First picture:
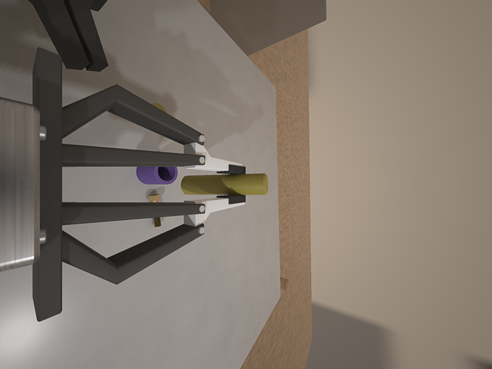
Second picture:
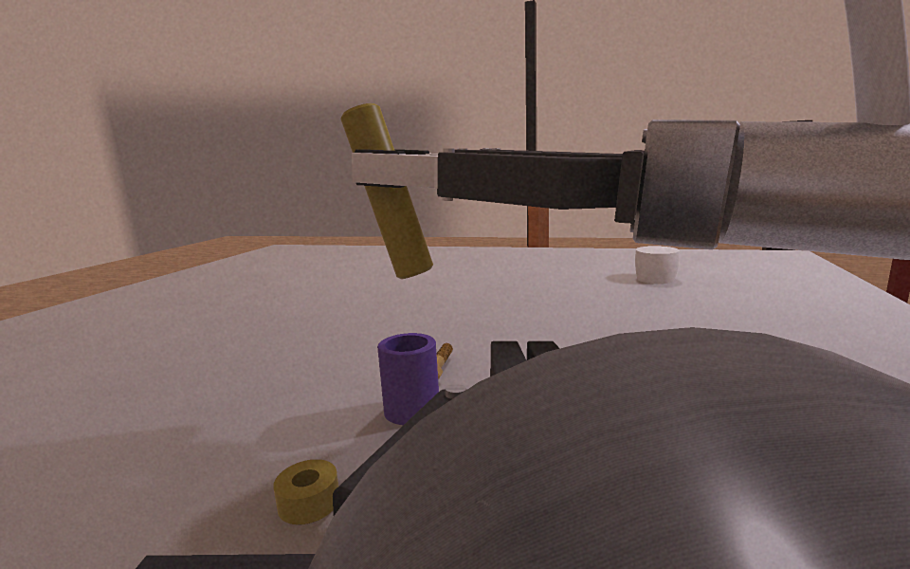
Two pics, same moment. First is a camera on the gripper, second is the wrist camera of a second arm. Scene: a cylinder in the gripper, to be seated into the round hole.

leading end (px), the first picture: x=185, y=185
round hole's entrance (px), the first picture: x=166, y=171
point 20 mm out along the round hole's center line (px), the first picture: x=178, y=170
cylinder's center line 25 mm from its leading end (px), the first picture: x=207, y=184
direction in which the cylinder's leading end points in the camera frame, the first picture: [-0.97, 0.01, 0.26]
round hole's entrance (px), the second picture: x=406, y=343
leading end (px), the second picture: x=416, y=273
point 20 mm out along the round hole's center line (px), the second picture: x=403, y=305
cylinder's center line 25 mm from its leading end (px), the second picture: x=400, y=227
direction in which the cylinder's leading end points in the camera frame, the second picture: [0.31, 0.94, 0.15]
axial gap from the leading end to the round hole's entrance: 32.5 mm
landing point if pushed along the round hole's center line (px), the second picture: x=420, y=332
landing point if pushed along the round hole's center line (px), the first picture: x=166, y=185
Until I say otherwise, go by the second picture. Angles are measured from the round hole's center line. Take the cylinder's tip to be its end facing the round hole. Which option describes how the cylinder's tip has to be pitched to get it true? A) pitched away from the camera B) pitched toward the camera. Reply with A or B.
A
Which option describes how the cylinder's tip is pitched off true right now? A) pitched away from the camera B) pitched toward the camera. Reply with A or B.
B
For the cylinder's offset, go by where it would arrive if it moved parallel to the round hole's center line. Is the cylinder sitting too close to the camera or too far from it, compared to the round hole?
Too far
